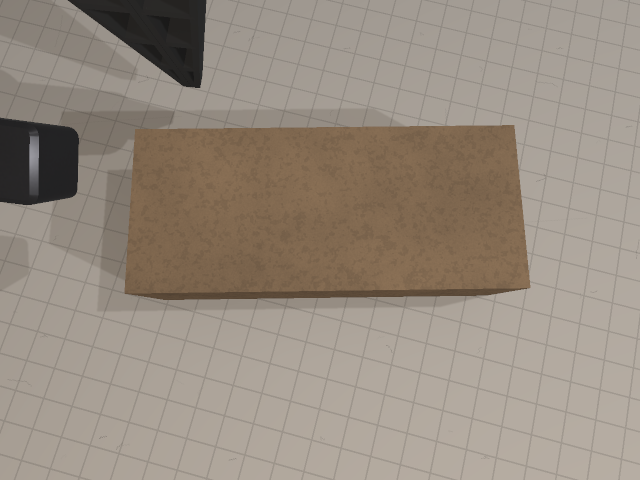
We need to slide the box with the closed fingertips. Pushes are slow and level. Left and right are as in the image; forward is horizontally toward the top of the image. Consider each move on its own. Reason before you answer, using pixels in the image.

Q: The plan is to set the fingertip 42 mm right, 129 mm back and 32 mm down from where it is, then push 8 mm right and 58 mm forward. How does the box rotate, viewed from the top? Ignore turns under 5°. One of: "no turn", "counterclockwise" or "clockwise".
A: Center of mass: [325, 219]
Path: [273, 327] to [288, 223]
Looking along the push, its line passes 21 mm left of the center of mass.
Pushing on the left turns it clockwise.
Answer: clockwise

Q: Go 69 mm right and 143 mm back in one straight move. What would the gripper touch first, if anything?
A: Path of the gripper's tip: [193, 80] to [323, 356]
Height above the table: 43 mm to 43 mm
After 30 mm, a finger hits the box at [223, 128].
Answer: The box

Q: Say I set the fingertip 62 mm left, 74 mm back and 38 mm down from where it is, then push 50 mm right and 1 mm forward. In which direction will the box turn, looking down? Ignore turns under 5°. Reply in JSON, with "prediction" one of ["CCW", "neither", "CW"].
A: Center of mass: [325, 219]
Path: [98, 230] to [183, 229]
The line of the push goes through the center of mass.
That leaves almost no lever to turn it.
Answer: {"prediction": "neither"}

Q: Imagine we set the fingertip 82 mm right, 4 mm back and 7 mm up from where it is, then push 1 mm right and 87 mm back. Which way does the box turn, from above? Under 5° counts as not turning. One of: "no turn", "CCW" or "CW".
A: Center of mass: [325, 219]
Path: [348, 81] to [352, 246]
Looking along the push, its line passes 12 mm left of the center of mass.
Pushing on the left turns it clockwise.
Answer: CW

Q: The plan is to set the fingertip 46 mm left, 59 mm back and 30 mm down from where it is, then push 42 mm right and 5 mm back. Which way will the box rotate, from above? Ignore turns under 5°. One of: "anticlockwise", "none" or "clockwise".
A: Center of mass: [325, 219]
Path: [121, 202] to [194, 210]
The line of the push goes through the center of mass.
That leaves almost no lever to turn it.
Answer: none
